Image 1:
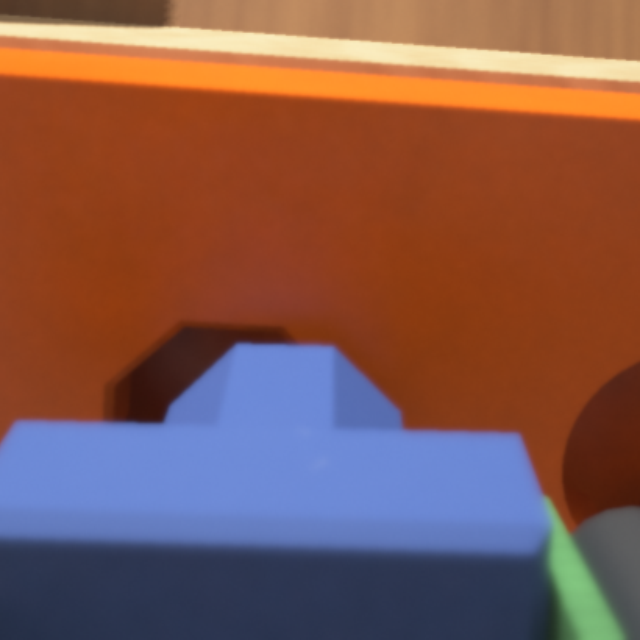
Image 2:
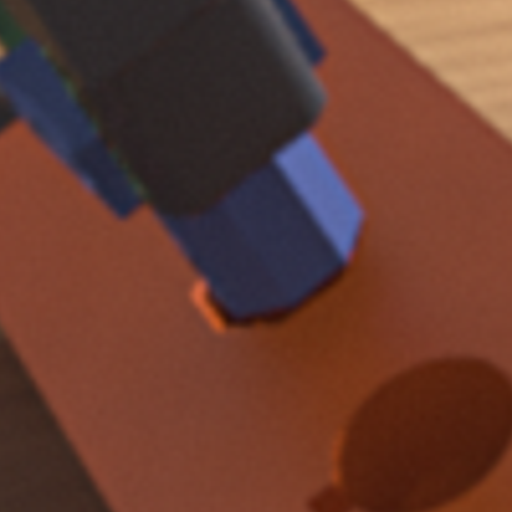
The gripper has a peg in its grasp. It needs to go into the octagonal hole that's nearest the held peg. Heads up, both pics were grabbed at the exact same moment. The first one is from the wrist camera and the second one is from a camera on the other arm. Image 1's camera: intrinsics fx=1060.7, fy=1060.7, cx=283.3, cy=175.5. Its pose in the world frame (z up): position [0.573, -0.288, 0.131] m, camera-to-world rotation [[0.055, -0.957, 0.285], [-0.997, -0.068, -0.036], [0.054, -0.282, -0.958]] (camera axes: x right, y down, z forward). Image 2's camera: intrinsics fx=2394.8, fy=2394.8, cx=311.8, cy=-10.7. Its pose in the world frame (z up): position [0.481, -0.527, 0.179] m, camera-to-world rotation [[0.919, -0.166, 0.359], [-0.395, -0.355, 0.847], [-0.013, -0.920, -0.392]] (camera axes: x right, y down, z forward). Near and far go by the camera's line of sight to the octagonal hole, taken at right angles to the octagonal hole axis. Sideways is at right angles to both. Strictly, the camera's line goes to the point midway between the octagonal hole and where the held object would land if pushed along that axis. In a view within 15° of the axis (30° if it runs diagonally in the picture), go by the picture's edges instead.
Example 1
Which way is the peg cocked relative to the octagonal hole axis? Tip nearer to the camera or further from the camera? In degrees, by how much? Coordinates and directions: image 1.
nearer, 1 deg
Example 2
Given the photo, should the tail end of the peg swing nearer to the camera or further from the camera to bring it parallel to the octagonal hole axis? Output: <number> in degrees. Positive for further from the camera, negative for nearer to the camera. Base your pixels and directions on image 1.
-1
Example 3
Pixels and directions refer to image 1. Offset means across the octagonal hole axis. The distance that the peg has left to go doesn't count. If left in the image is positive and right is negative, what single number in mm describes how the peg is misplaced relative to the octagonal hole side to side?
-5.3 mm
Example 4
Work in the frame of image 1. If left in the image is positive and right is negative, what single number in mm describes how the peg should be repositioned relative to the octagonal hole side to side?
+5.3 mm
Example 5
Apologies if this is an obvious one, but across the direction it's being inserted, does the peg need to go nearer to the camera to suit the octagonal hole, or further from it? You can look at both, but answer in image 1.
further
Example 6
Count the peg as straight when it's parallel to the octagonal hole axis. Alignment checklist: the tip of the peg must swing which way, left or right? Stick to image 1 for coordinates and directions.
left
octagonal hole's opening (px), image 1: (224,439)
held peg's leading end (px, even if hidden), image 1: (284,450)
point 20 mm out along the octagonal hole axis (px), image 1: (214,562)
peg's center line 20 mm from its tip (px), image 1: (270,588)
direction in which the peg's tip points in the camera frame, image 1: [0.05, -0.21, 0.98]
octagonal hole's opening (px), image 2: (276,260)
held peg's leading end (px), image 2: (287,254)
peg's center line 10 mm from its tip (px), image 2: (245,195)
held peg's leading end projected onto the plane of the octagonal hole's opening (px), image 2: (300,275)
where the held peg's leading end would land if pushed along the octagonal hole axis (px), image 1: (283,432)
